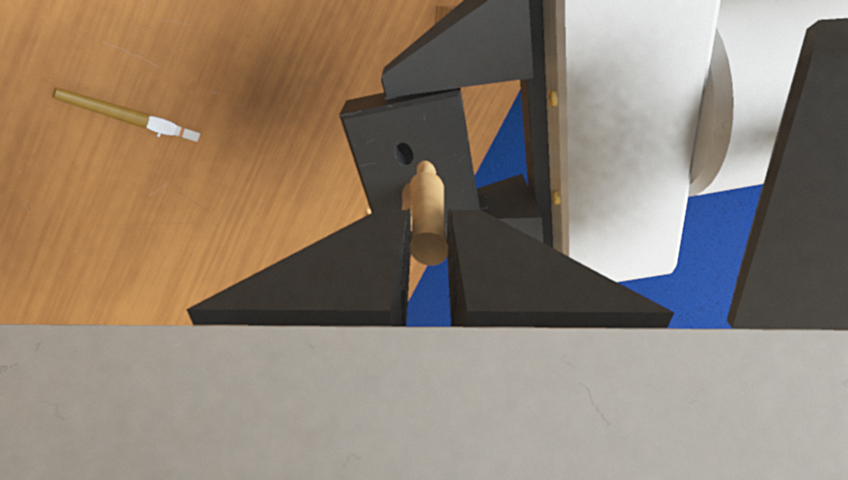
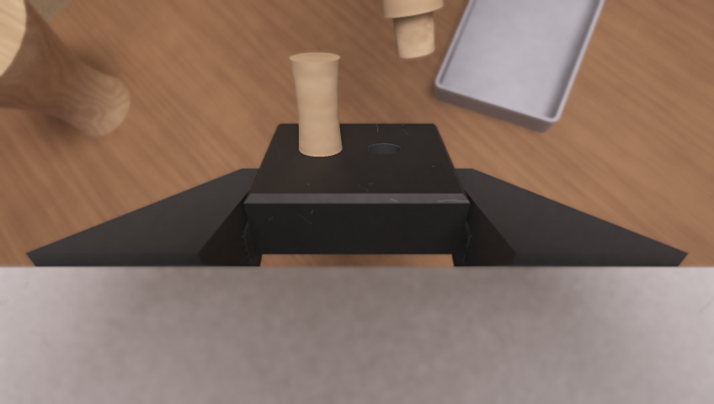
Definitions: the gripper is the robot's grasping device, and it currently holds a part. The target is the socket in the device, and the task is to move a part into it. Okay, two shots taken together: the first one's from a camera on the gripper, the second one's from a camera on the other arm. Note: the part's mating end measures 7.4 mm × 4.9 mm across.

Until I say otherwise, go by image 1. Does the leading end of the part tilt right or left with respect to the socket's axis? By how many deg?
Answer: Left, 3 deg
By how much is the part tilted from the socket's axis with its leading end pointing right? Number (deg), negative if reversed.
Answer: -3
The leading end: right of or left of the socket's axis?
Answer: Right
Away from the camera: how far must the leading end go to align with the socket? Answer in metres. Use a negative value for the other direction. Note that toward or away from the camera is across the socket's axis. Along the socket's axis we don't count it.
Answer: 0.0067
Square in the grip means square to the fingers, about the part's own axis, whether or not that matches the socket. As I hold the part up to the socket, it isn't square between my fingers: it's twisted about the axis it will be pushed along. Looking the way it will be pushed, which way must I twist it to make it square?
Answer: Clockwise
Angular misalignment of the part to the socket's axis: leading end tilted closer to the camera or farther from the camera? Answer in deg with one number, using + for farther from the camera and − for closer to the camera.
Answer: -9
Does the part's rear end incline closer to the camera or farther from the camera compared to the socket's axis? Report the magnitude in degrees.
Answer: Farther, 9 deg
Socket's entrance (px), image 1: (404, 154)
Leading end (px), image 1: (426, 171)
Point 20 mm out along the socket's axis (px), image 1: (400, 183)
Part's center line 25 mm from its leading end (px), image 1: (428, 235)
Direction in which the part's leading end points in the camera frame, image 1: [-0.02, -0.71, 0.71]
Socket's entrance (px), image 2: (384, 148)
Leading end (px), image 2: (415, 54)
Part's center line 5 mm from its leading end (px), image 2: (413, 26)
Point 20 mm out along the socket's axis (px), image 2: (388, 66)
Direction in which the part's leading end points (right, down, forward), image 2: [0.17, 0.80, 0.57]
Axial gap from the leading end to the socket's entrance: 0.0247 m
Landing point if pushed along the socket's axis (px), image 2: (405, 165)
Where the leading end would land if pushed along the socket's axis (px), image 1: (426, 136)
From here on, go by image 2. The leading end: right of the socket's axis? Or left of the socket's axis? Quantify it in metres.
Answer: Right, 0.0055 m
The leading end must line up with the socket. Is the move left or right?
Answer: Left
